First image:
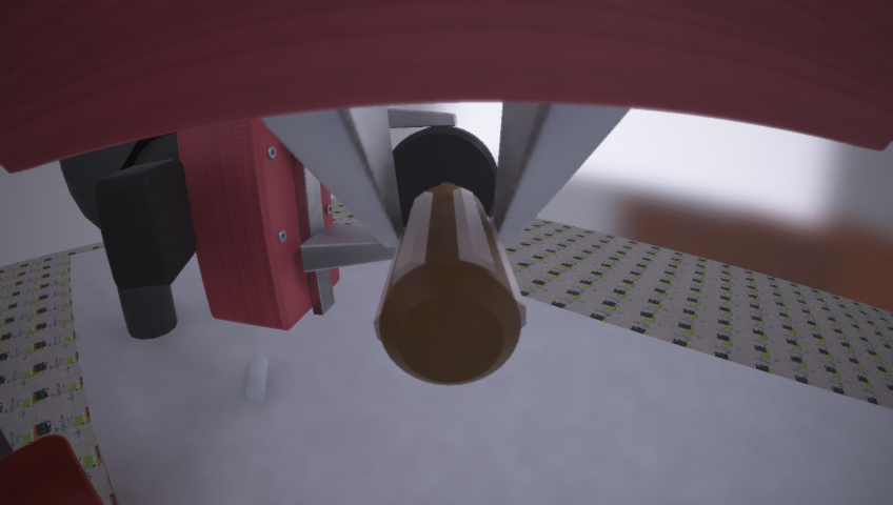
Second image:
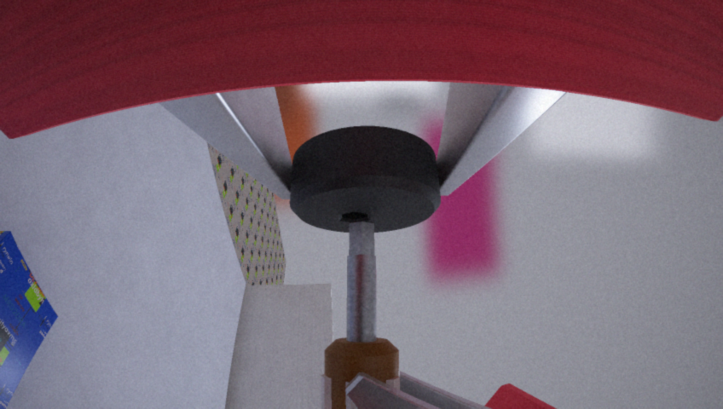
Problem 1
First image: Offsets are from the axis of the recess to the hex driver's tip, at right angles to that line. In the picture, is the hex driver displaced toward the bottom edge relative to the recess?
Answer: No
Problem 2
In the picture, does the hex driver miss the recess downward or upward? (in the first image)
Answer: It misses upward in the picture.
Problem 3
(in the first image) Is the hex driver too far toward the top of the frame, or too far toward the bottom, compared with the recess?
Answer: Too far toward the top
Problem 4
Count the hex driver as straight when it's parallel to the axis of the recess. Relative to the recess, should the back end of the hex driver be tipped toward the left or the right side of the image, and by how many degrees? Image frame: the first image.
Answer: Toward the left side, 4.6 degrees
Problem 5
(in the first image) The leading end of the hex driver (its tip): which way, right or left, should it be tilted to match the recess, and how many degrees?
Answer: Right, 4.6°
